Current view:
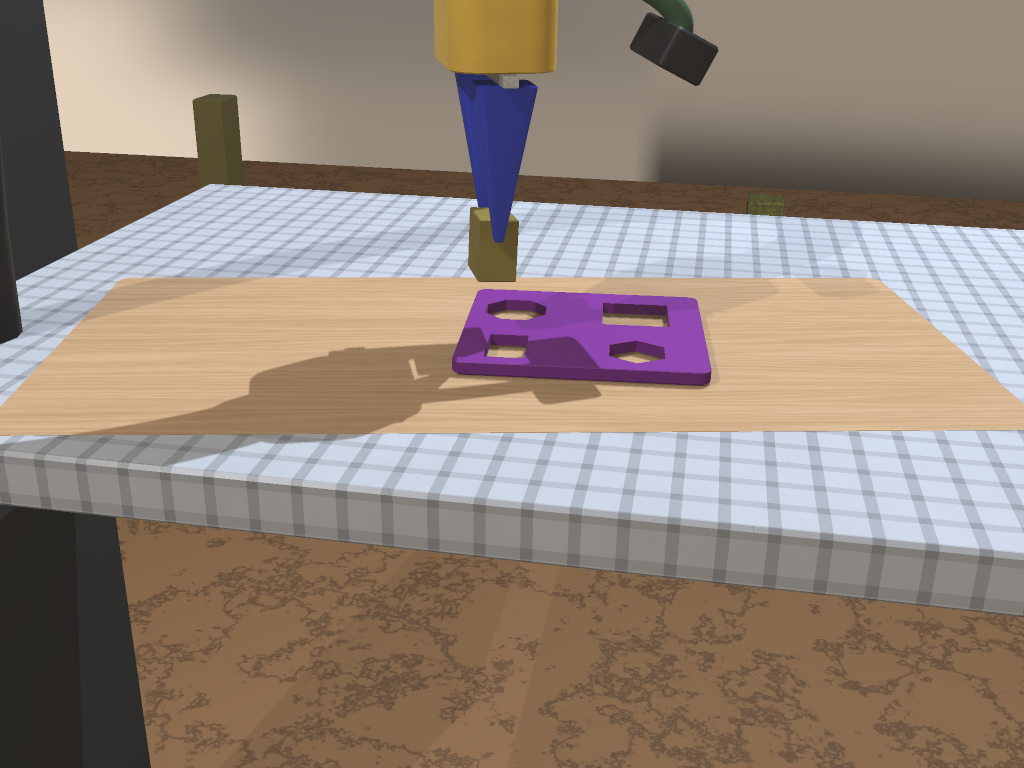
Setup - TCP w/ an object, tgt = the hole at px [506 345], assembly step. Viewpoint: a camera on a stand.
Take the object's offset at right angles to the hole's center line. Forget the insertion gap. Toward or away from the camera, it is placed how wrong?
Too far away from the camera
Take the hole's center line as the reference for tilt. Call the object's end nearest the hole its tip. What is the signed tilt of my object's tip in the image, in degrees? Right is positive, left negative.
-2°
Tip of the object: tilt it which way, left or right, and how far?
2° to the right
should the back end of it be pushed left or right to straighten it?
left
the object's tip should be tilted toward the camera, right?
no
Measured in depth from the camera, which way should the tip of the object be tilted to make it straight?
Away from the camera
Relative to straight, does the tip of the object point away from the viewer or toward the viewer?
toward
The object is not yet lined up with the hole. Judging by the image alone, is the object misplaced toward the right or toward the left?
Toward the left
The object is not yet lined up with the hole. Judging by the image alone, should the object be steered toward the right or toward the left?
Toward the right
